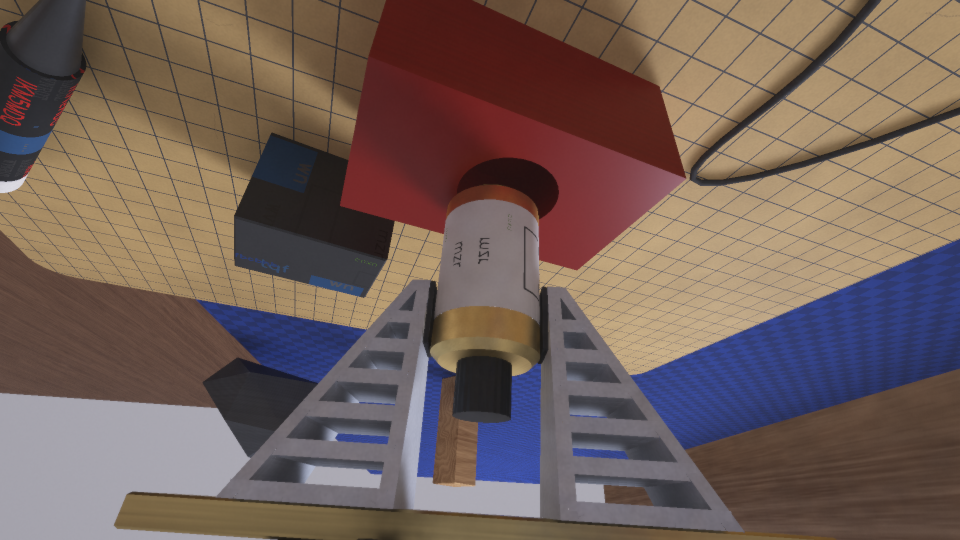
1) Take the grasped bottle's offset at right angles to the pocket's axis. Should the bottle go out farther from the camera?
No
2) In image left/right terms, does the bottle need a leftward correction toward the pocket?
No
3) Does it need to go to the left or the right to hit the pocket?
right
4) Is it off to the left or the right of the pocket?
left
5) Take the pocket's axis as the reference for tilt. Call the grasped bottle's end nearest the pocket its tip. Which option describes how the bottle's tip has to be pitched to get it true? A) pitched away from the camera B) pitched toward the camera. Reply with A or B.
A
